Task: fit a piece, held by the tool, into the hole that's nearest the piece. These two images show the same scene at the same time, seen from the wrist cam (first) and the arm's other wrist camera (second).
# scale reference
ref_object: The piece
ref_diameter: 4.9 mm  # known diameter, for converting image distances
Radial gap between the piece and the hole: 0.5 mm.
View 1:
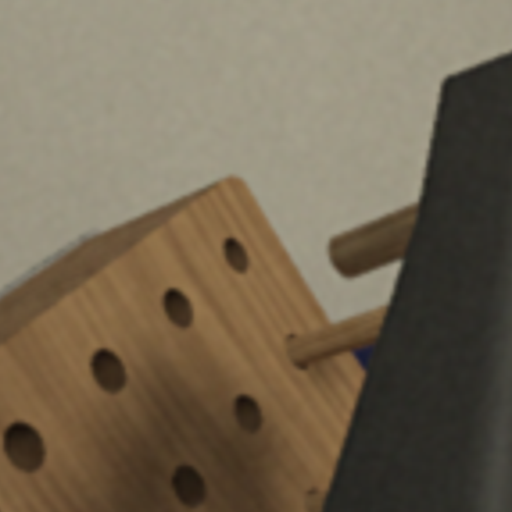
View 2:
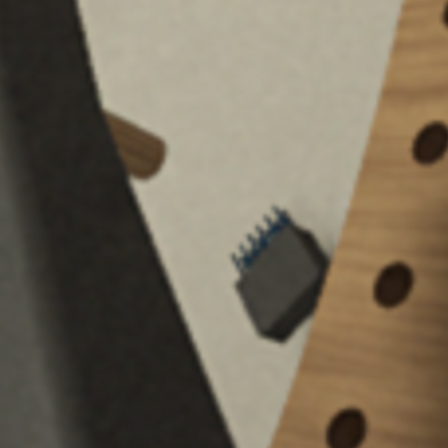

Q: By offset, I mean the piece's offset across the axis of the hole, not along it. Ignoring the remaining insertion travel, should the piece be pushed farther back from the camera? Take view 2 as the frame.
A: No.
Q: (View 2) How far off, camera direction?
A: 3 mm too far from the camera.
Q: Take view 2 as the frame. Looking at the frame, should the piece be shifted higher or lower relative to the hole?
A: Lower
